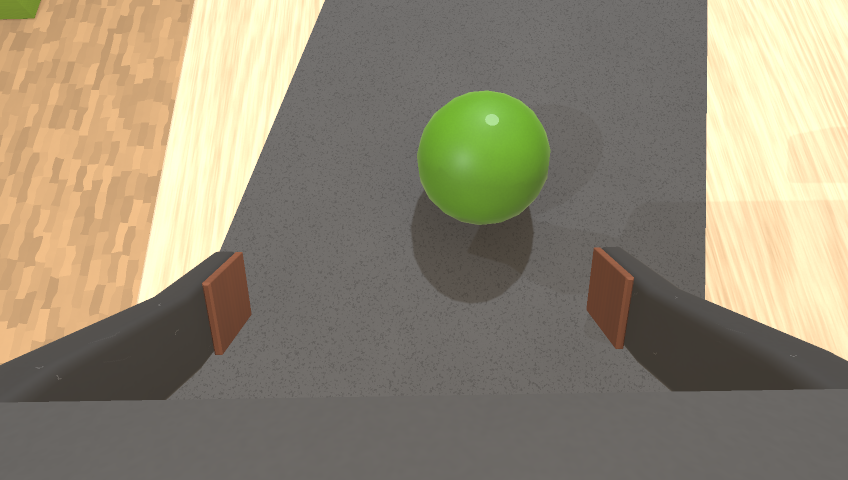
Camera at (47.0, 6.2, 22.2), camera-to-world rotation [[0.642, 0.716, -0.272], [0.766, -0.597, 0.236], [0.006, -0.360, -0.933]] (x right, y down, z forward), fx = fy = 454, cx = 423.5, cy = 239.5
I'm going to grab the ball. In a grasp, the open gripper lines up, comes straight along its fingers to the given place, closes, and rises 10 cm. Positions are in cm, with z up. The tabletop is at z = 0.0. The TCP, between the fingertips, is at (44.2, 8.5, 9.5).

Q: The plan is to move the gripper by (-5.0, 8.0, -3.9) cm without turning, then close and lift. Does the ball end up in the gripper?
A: No.

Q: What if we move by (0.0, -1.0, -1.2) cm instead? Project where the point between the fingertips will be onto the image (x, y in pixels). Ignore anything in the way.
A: (394, 312)

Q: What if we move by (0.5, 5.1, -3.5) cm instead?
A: (529, 234)
